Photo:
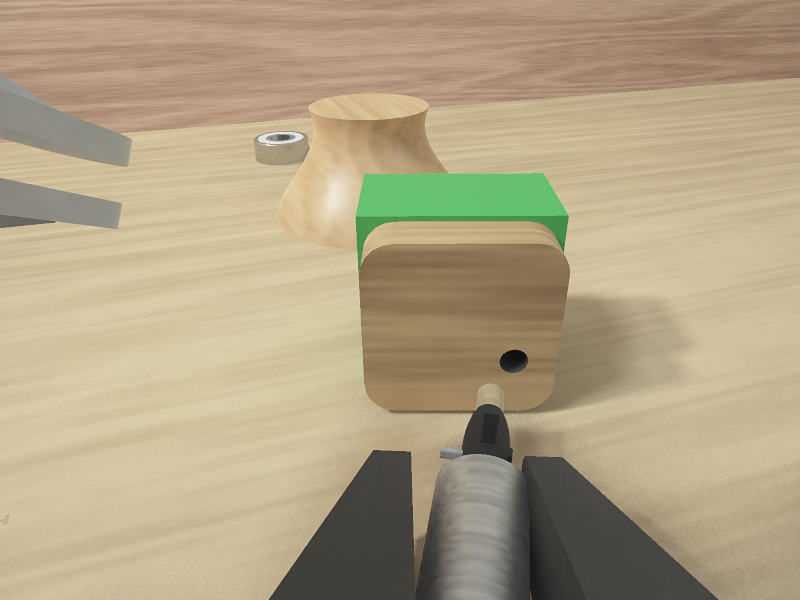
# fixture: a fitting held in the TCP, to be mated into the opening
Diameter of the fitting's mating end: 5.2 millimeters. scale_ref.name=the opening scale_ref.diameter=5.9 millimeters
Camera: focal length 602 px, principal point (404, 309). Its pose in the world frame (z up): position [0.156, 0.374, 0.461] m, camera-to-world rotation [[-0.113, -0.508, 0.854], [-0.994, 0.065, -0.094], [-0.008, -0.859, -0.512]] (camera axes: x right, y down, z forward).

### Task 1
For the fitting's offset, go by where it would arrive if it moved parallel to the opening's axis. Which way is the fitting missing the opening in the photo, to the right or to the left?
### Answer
It's missing it to the left.
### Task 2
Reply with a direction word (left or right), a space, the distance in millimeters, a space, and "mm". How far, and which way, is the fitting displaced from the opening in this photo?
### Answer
left 6 mm
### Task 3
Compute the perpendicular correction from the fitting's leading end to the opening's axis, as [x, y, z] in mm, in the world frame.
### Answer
[-0.7, -5.8, 0.4]
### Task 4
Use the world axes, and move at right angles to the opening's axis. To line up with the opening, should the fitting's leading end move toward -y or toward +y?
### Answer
-y
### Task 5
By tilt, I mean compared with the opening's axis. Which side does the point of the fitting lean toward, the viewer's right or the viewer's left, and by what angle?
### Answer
The viewer's right, 10°
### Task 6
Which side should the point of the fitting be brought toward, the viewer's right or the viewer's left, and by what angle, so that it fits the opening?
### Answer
The viewer's left, 10°
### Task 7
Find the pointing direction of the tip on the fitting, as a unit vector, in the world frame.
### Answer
[0.96, -0.29, 0.00]
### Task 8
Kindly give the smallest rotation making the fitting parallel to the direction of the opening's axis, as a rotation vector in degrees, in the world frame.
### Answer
[0, 0, 10]
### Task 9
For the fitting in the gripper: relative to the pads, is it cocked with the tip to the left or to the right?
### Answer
Right
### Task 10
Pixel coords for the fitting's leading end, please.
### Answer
(491, 393)
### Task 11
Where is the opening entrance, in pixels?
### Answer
(513, 361)
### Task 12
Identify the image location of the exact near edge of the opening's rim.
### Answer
(511, 350)
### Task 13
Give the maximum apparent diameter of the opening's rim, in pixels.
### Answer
29
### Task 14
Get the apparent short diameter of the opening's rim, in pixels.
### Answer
23
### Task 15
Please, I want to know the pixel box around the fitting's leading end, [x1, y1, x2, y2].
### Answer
[477, 382, 504, 404]
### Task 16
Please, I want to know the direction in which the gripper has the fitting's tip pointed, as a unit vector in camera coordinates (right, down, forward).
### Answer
[0.18, -0.51, 0.84]
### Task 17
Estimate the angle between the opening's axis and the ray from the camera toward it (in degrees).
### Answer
37
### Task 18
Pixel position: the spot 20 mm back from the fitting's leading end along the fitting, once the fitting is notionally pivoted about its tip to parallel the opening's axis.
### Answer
(504, 470)
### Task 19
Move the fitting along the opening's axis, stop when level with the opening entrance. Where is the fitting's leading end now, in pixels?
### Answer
(485, 362)
